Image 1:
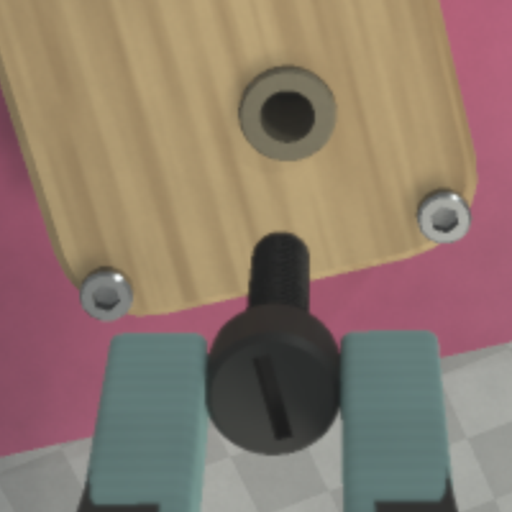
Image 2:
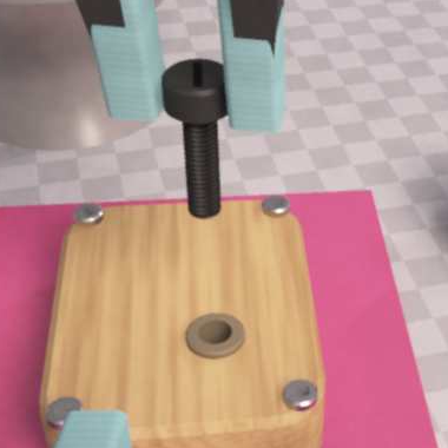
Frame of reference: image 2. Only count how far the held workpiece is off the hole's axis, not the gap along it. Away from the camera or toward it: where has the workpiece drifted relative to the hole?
Toward it

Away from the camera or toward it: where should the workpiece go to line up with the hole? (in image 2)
Away from it

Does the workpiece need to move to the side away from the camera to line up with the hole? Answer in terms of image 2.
Yes

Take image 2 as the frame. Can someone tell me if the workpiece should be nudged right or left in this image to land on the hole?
It should be nudged right.

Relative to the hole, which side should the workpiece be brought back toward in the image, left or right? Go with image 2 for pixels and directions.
Right

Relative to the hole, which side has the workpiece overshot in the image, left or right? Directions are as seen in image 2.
Left
